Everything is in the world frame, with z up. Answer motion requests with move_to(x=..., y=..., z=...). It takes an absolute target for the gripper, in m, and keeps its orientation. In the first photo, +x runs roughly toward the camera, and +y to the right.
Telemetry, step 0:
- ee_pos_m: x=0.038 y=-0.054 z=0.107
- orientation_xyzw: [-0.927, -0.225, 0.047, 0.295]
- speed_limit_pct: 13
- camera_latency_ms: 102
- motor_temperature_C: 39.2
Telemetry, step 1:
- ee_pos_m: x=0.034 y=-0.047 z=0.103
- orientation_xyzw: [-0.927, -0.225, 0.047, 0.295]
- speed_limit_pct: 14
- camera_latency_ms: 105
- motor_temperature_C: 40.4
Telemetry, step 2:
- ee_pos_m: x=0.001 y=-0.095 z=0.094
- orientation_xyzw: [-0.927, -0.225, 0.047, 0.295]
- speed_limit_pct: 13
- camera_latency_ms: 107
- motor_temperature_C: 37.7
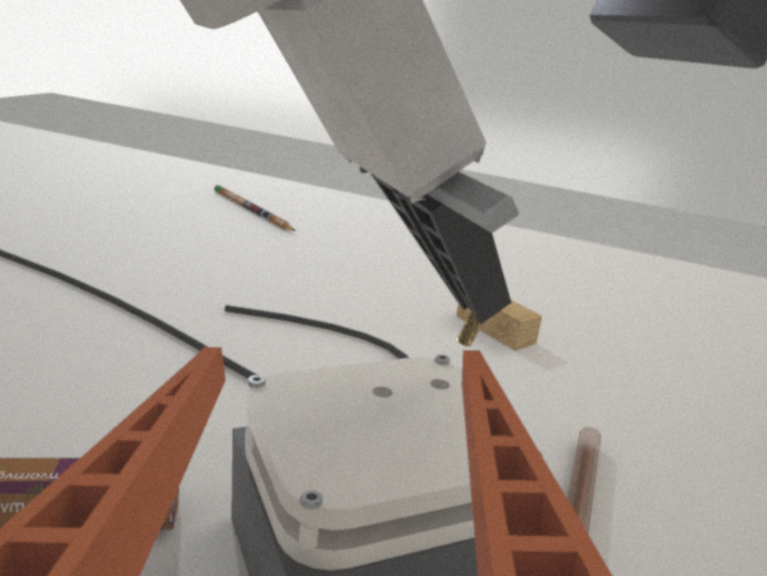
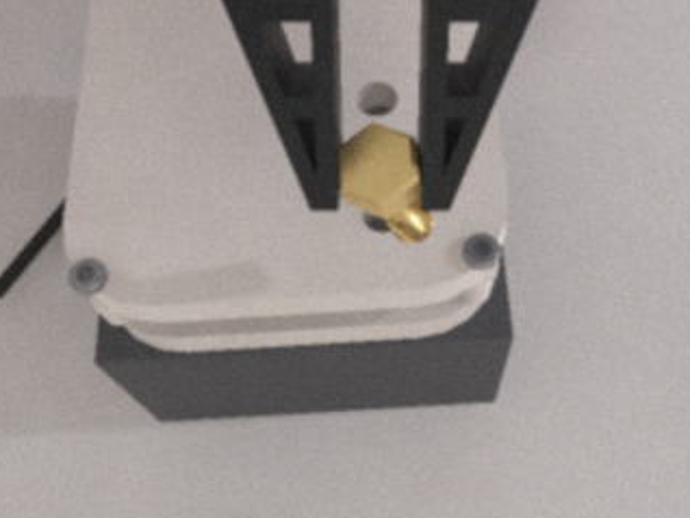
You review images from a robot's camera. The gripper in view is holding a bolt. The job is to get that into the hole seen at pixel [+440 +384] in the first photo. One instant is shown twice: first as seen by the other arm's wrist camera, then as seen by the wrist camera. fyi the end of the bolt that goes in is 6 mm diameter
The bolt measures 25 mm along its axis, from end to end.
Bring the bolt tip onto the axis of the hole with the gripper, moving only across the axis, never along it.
move_to(x=0.010, y=-0.102, z=0.094)
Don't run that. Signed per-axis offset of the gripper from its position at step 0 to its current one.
x=-0.037 y=-0.041 z=-0.013
